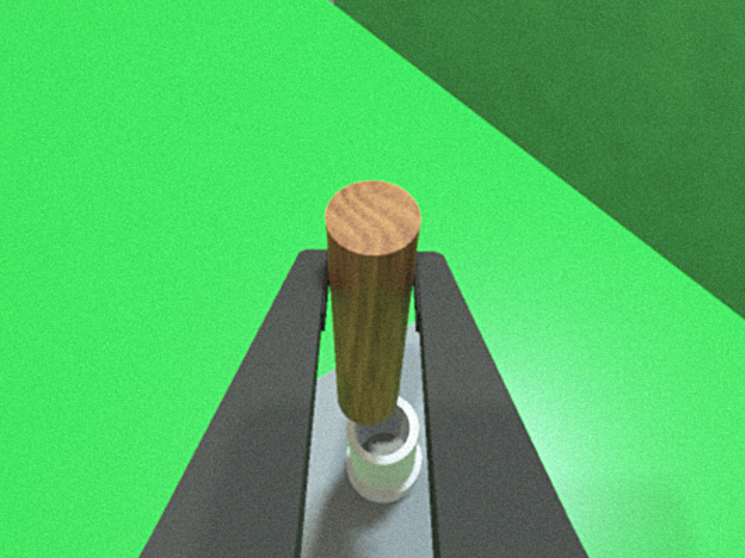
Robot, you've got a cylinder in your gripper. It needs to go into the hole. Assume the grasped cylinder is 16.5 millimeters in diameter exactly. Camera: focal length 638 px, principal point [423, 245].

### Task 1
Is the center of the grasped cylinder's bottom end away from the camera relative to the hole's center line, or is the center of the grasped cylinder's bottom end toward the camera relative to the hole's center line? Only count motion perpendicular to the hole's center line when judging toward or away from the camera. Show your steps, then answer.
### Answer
Tip at [368, 395], hole at [382, 427]
Gap along the axis ≈ 23.1 mm
Pushed straight in, it lands at [370, 422]
Its miss has a component of 5.8 px away from the camera
Scale that way ≈ 3.29 px/mm
Offset = 5.8 / 3.29 = 1.8 mm
So: away

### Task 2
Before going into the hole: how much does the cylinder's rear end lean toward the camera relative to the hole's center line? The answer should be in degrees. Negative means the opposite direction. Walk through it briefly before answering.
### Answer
If it were straight, the cylinder would be seen about 20° from end-on
It's seen about 23° from end-on
Its rear end leans 23 - 20 = 3° away from the camera, so its tip points toward the camera
So: -3

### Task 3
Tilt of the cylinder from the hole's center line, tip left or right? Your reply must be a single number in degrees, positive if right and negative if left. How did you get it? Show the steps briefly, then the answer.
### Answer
Tip at [368, 395]
50 mm back along its center line: [370, 299]
If it were straight, that would be at [360, 308]
The difference has a component of 11.4 px right
At about 4.87 px/mm, that's 11.4 / 4.87 = 2.3 mm
Its rear end leans asin(2.3 / 50) = 3° that way, so its tip points left
So: -3

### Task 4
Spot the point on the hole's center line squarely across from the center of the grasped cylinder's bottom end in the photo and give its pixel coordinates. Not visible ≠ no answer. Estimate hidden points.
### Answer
[381, 400]
